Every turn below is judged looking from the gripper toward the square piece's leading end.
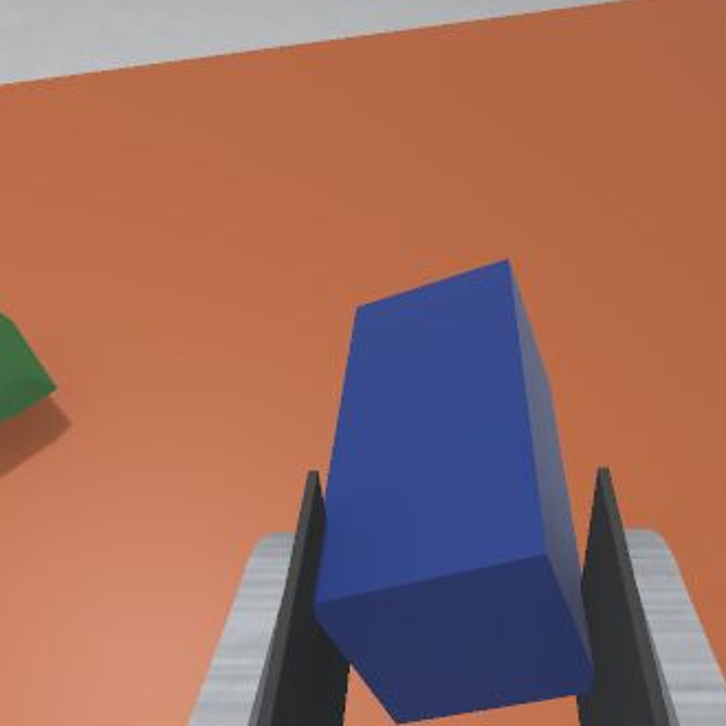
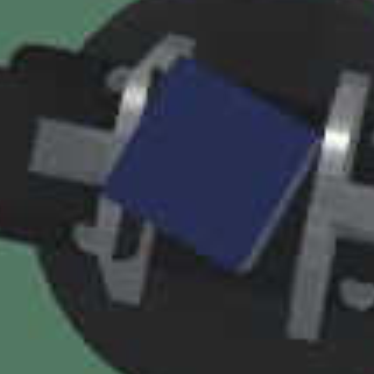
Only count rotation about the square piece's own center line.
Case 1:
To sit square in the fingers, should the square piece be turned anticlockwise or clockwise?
Clockwise
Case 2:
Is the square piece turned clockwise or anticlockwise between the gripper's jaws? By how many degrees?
Anticlockwise, 18°
